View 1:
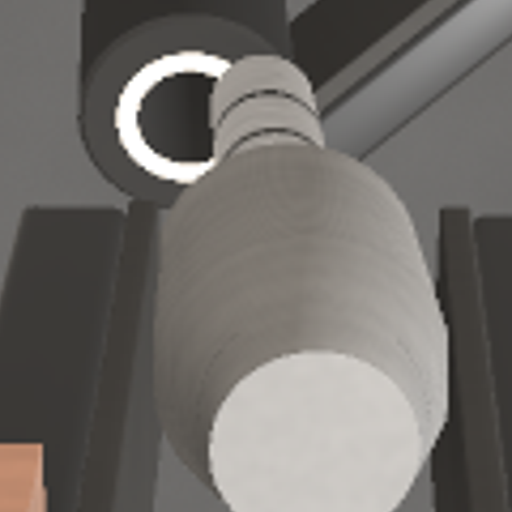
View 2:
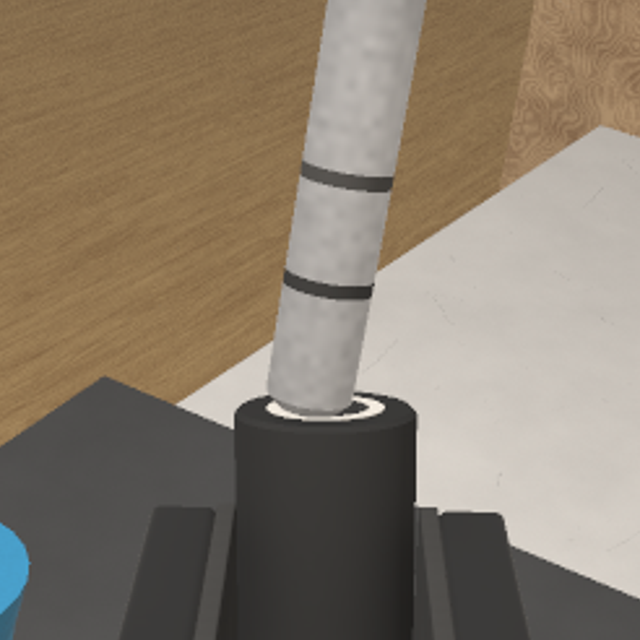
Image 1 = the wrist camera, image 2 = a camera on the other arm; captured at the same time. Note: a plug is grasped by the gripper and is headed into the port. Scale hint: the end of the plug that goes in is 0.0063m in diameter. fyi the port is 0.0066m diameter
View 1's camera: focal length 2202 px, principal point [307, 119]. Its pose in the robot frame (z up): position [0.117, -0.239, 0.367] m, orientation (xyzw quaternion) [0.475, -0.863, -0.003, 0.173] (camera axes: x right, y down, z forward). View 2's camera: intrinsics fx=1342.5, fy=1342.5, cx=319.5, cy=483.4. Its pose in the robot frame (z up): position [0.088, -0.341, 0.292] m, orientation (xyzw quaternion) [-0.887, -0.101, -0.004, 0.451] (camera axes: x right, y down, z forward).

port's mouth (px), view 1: [189, 117]
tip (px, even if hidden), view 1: [261, 100]
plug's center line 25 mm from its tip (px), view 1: [282, 235]
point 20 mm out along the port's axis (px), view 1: [198, 290]
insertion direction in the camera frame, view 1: [-0.07, -0.47, 0.88]
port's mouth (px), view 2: [325, 407]
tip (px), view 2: [307, 407]
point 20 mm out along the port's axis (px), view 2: [325, 137]
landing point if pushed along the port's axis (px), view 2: [307, 420]
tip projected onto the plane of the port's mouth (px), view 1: [260, 92]
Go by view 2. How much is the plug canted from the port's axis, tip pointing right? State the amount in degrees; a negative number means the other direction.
-10
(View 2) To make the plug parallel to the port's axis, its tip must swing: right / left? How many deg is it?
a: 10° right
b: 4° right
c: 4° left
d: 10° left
a
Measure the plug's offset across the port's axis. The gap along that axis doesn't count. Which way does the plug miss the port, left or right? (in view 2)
left
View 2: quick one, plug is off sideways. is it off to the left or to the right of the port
to the left
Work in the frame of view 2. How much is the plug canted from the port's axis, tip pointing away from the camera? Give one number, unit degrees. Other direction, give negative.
7
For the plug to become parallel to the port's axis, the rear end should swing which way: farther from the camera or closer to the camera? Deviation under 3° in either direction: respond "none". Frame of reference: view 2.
farther
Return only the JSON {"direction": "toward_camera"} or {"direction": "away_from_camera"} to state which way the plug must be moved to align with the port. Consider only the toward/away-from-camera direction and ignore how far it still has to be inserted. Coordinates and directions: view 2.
{"direction": "away_from_camera"}
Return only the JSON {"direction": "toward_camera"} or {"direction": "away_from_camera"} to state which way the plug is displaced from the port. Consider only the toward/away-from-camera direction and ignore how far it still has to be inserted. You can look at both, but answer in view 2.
{"direction": "toward_camera"}
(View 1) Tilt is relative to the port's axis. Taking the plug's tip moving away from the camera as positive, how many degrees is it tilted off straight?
12°
